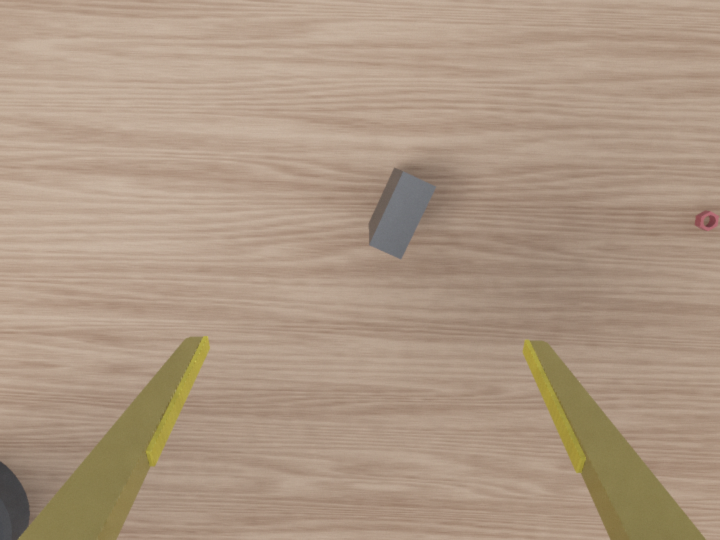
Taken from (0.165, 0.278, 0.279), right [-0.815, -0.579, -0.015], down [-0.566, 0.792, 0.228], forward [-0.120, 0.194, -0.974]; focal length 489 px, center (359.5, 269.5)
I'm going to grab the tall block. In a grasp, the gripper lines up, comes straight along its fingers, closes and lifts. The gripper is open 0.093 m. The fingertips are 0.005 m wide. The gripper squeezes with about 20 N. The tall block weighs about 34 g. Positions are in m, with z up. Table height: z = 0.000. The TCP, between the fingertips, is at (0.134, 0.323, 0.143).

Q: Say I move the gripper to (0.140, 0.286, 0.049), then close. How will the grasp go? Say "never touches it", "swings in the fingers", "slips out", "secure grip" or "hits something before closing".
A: secure grip

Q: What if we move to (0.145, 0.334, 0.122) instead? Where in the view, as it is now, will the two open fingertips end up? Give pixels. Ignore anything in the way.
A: (182, 325) and (457, 328)

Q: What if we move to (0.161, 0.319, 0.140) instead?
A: (142, 280) and (456, 283)

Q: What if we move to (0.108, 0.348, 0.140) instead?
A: (240, 443) and (532, 447)

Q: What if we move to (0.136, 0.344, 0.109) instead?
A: (202, 348) and (453, 351)
